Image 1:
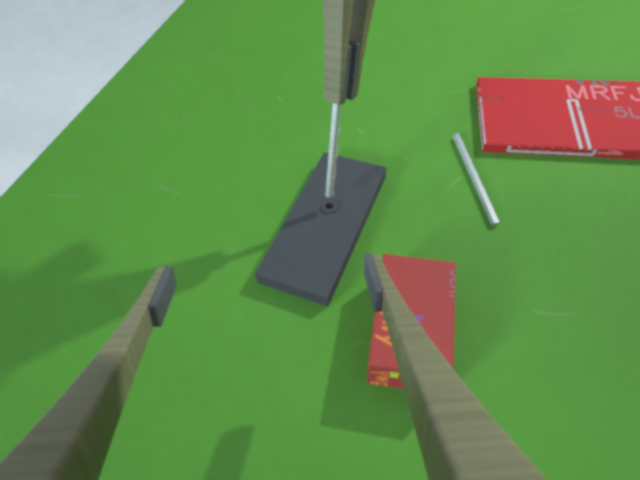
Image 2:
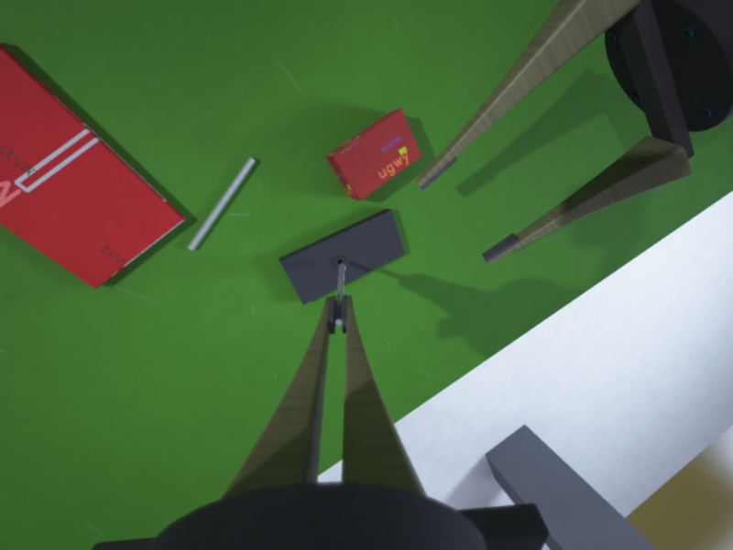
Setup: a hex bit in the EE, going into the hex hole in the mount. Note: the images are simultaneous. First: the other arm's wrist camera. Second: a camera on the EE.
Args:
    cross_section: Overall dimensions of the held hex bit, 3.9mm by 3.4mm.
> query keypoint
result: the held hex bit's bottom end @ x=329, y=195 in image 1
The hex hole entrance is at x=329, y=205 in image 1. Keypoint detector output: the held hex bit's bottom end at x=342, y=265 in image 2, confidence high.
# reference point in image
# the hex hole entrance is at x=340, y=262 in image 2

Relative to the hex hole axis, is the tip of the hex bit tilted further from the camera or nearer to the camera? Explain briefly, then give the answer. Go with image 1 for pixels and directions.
Tip at x=329, y=195
30 mm back along its center line: x=334, y=135
If it were straight, that would be at x=325, y=147
The difference has a component of 14.2 px further from the camera
At about 1.63 px/mm, that's 14.2 / 1.63 = 8.7 mm
Its back end leans asin(8.7 / 30) = 17° that way, so its tip points nearer to the camera
Answer: Nearer
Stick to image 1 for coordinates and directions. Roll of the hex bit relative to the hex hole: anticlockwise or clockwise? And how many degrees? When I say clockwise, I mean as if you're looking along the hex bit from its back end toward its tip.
Hard to tell from this view: probably between 22 deg clockwise and 15 deg anticlockwise. A closer look or another angle would help.
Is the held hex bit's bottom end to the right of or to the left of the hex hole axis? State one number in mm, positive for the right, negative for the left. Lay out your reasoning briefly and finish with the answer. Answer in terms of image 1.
Tip at x=329, y=195, hex hole at x=329, y=205
Gap along the axis ≈ 6.3 mm
Pushed straight in, it lands at x=329, y=204
Its miss has a component of 0.5 px to the right
Scale that way ≈ 2.11 px/mm
Offset = 0.5 / 2.11 = 0.2 mm
Answer: +0.2
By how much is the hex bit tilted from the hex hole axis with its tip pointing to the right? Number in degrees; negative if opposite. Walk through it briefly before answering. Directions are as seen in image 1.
Tip at x=329, y=195
30 mm back along its center line: x=334, y=135
If it were straight, that would be at x=325, y=147
The difference has a component of 9.8 px to the right
At about 2.39 px/mm, that's 9.8 / 2.39 = 4.1 mm
Its back end leans asin(4.1 / 30) = 8° that way, so its tip points to the left
Answer: -8
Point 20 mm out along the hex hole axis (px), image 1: x=327, y=176
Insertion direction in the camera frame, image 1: [0.06, 0.59, 0.81]
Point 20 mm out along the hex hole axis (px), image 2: x=349, y=271
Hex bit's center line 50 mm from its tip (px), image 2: x=339, y=307
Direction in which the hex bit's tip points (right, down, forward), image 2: [-0.06, -0.47, 0.88]
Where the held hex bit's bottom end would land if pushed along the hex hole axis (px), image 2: x=339, y=262
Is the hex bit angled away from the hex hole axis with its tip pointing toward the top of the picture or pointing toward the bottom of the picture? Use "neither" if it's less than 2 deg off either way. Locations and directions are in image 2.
Up
